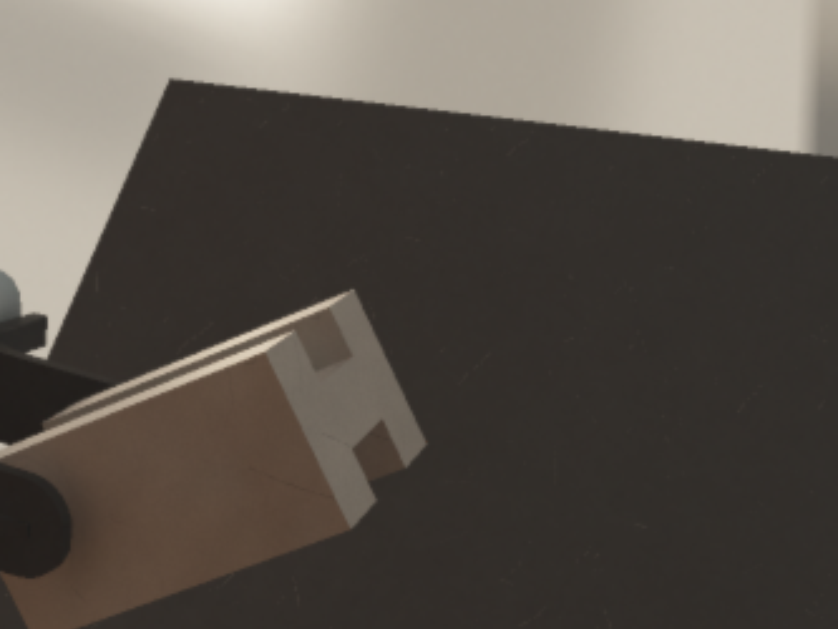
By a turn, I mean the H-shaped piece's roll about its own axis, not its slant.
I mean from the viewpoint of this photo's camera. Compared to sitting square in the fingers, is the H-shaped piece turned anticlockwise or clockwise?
Anticlockwise
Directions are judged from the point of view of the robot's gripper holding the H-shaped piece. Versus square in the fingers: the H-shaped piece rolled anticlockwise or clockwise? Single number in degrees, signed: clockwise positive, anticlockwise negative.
7
